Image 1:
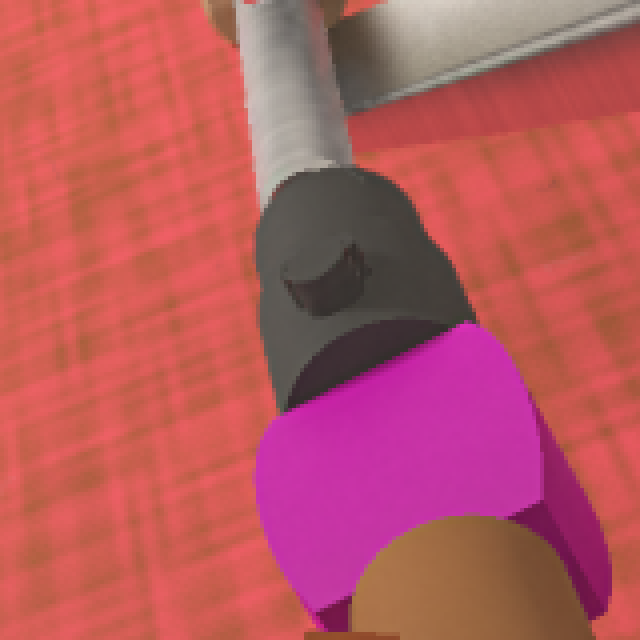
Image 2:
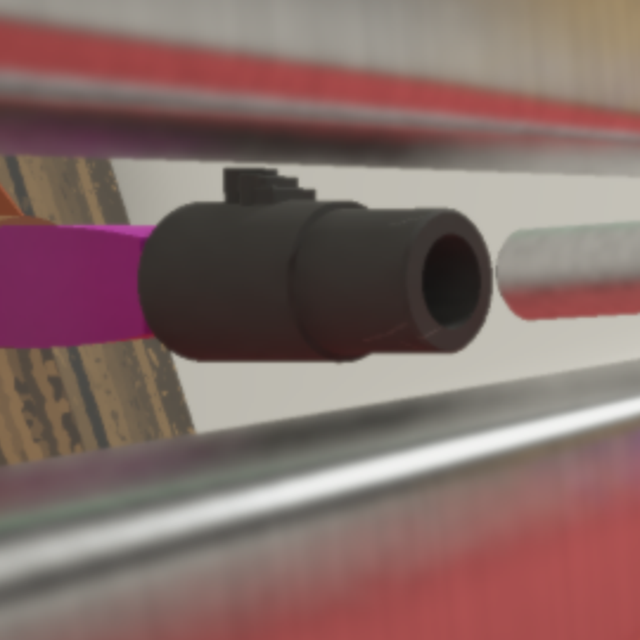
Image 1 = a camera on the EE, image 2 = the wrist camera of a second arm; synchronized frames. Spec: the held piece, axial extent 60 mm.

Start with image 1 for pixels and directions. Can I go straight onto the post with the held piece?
Not yet. Swing the held piece's tail end 4° left and 5° farther from the camera, pivoting on its leading end. Shift the held piece 1.3 mm left. Then push it straight on.
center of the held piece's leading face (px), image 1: (337, 242)
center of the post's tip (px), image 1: (311, 207)
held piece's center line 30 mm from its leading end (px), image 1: (437, 540)
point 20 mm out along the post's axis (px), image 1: (344, 401)
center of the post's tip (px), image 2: (521, 275)
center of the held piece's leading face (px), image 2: (452, 281)
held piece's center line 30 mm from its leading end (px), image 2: (89, 282)
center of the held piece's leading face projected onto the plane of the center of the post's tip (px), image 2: (510, 277)
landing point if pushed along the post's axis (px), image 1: (329, 200)
